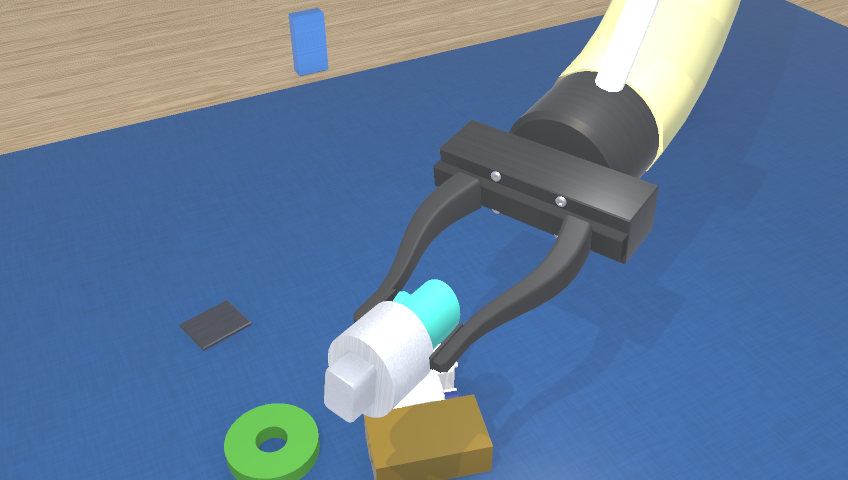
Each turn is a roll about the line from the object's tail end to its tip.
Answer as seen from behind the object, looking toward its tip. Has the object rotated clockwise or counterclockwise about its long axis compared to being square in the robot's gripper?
counterclockwise
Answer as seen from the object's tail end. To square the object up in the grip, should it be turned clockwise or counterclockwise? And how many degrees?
clockwise, 6°
